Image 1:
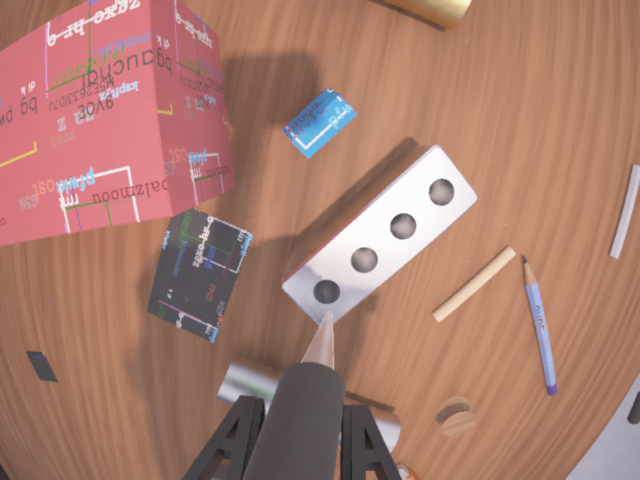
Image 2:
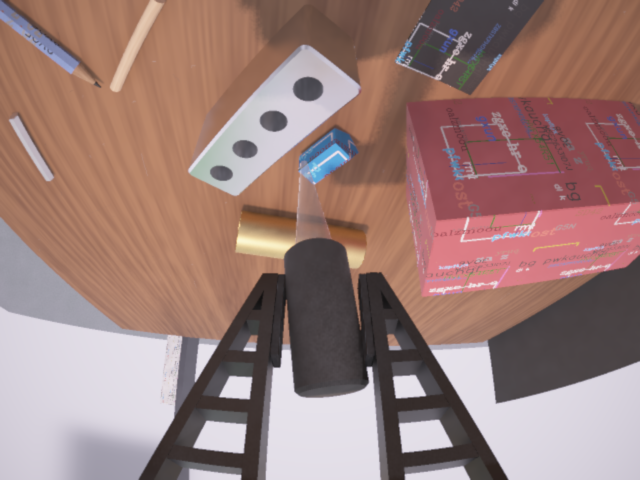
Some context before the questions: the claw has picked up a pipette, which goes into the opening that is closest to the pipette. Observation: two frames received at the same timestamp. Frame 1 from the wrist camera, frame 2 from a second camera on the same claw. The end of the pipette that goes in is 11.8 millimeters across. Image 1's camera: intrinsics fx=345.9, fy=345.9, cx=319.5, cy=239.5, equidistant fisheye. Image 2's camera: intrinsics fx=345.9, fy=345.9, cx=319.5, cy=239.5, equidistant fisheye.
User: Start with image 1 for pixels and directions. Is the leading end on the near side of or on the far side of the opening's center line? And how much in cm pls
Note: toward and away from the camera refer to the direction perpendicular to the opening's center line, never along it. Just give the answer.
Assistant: 0.72 cm to the near side

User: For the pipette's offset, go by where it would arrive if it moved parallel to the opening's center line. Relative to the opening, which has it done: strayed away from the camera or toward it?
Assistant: toward

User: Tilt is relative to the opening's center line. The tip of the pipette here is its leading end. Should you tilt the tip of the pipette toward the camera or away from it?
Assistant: away

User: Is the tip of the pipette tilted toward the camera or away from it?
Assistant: toward
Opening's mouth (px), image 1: [326, 292]
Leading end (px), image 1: [329, 314]
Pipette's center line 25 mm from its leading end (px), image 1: [320, 355]
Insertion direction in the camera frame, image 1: [0.03, -0.26, 0.96]
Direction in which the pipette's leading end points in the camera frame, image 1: [0.14, -0.32, 0.94]
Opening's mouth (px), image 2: [308, 89]
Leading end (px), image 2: [304, 163]
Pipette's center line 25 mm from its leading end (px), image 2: [310, 217]
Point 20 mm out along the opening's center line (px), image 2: [307, 119]
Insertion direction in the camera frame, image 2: [0.00, -0.86, 0.51]
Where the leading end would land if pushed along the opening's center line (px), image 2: [306, 103]
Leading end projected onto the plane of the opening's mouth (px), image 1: [329, 278]

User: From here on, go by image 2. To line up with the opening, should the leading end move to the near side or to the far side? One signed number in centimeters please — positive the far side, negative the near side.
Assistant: -0.73

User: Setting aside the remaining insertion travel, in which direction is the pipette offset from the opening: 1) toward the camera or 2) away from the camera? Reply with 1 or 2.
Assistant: 2

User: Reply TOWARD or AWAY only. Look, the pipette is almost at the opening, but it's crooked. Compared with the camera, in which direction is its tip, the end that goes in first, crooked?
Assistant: AWAY
